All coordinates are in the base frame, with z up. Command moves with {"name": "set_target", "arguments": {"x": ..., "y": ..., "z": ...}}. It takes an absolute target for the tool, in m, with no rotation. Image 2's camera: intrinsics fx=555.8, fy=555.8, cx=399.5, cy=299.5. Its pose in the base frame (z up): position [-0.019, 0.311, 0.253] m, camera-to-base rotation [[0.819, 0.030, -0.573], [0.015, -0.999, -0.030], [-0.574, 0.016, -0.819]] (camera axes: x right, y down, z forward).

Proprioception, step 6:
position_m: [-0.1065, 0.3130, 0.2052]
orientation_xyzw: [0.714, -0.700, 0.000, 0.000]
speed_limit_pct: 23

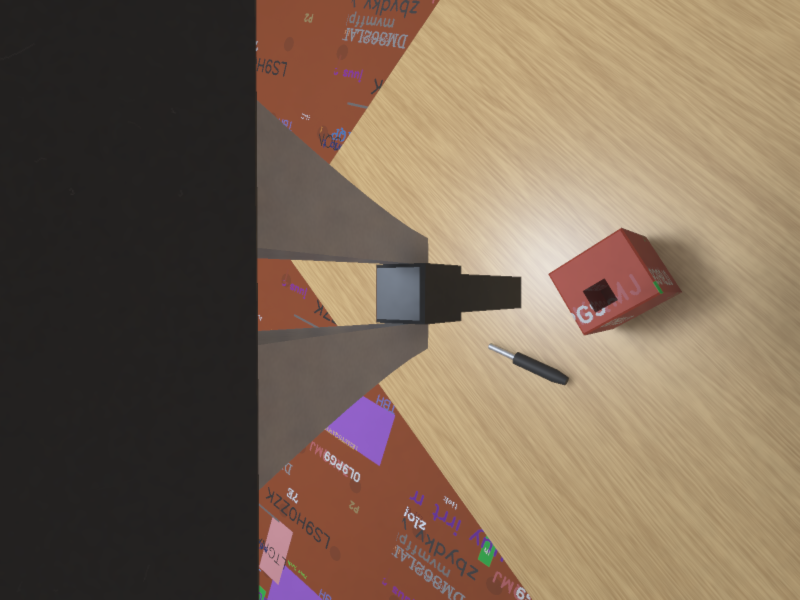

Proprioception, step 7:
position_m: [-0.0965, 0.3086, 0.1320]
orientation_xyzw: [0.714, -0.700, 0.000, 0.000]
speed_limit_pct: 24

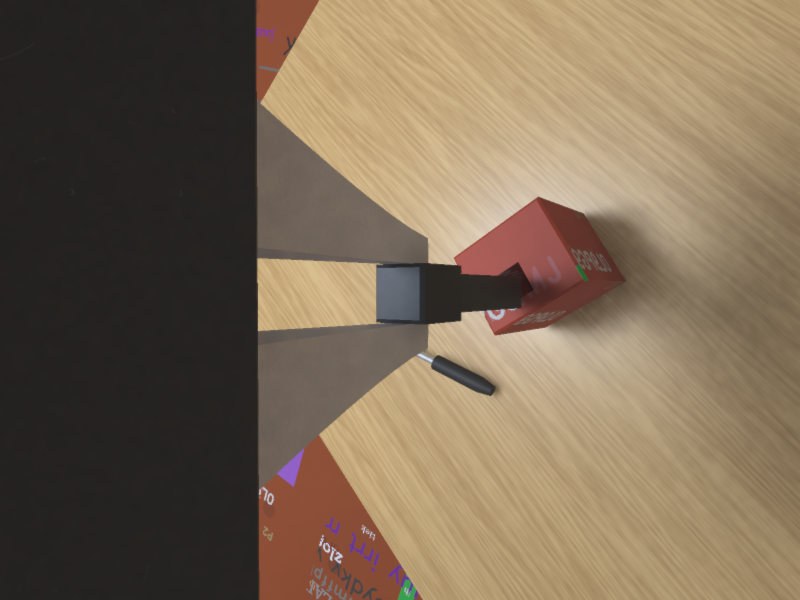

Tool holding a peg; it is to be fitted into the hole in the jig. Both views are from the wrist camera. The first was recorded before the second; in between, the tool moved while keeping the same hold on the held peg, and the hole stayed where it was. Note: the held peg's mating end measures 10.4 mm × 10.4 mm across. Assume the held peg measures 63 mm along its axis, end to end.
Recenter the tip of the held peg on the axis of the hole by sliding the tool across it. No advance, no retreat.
{"name": "set_target", "arguments": {"x": -0.0986, "y": 0.3114, "z": 0.1320}}

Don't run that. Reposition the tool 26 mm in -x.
{"name": "set_target", "arguments": {"x": -0.1225, "y": 0.3086, "z": 0.1320}}

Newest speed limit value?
24%
